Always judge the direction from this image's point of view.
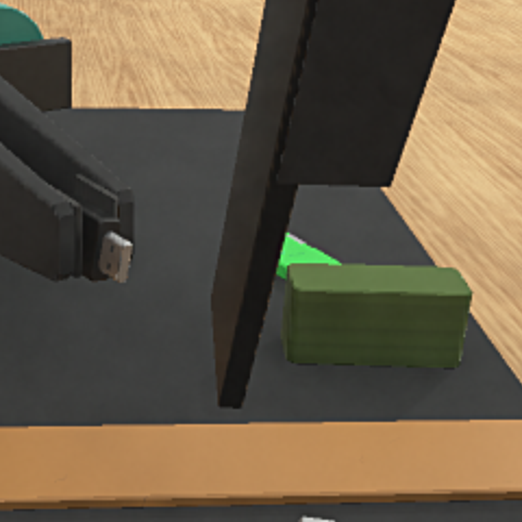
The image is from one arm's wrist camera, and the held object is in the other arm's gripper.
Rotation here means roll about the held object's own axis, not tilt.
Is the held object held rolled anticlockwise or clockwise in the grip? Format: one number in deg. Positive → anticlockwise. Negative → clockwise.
-12

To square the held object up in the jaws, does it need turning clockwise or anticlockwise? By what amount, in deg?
12 deg anticlockwise
